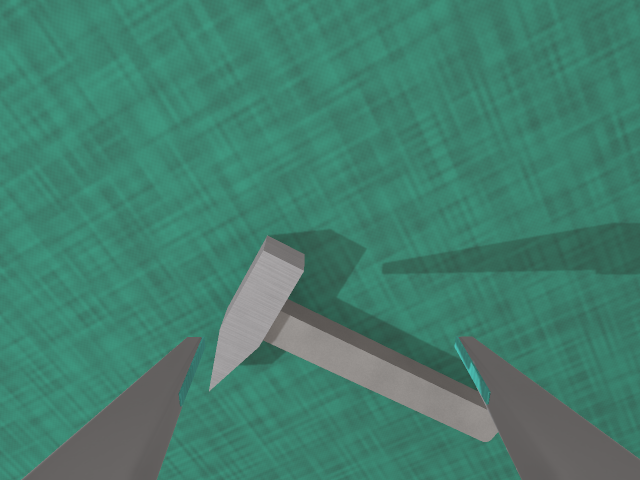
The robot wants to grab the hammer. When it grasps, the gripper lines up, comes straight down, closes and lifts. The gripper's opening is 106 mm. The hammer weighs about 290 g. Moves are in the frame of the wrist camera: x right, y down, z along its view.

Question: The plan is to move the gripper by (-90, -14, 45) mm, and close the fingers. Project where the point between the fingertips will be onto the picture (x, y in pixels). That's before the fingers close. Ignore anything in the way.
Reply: (157, 296)

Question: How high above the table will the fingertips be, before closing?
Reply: 10 mm

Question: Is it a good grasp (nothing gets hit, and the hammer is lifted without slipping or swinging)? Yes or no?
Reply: No

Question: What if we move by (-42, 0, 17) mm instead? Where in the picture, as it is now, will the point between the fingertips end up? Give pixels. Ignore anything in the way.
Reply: (238, 333)

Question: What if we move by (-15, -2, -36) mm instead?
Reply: (290, 360)

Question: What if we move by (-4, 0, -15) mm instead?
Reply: (321, 350)

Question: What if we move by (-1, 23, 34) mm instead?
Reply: (328, 373)

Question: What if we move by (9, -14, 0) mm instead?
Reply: (352, 307)

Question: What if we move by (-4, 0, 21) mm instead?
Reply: (320, 331)

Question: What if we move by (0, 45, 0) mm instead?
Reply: (330, 446)

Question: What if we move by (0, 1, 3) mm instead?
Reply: (330, 341)
